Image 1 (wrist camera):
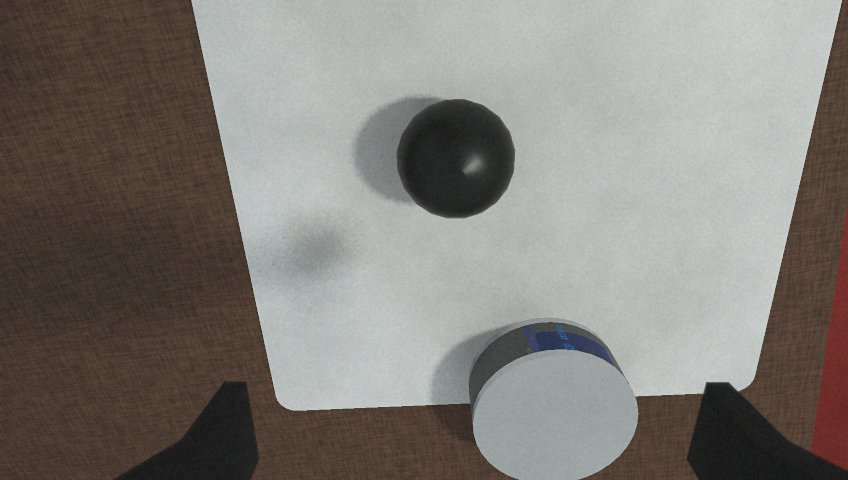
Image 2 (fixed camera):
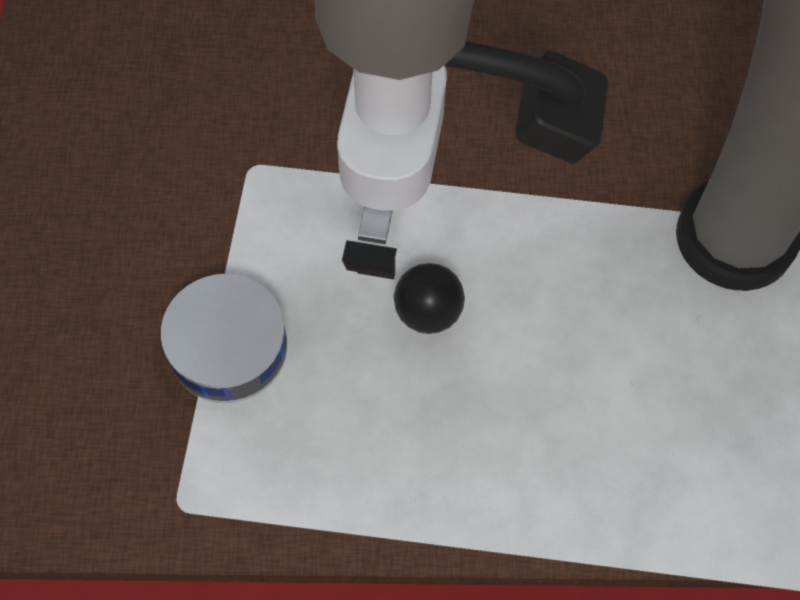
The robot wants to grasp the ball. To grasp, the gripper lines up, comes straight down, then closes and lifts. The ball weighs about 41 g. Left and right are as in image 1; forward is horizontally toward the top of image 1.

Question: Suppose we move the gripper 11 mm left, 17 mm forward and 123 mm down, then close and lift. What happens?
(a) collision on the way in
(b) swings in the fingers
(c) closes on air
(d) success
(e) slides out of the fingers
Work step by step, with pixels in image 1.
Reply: Open fingertips: (310, 186) and (540, 185)
Their height above the table: 31 mm
Way in: clear.
The fingers overlap it by 20 mm from their tips.
Width at the pads: 48 mm
Once gripped, the pads press on it about 10° from head-on.
Weight: about 41 g
Center of mass: (455, 159), 10 mm horizontally from the middle of where it's gripped
The pads can hold that.
Answer: d
